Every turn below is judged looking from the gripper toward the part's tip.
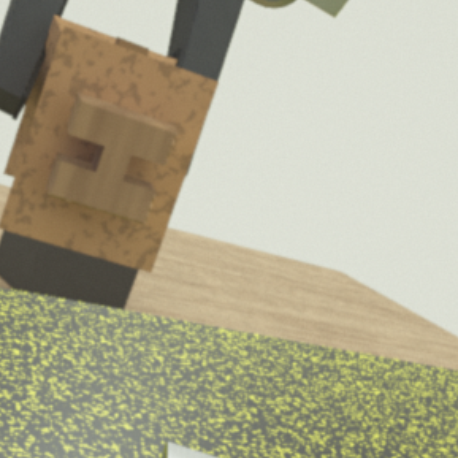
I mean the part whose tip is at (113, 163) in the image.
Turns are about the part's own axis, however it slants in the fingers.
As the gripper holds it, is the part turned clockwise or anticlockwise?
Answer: clockwise
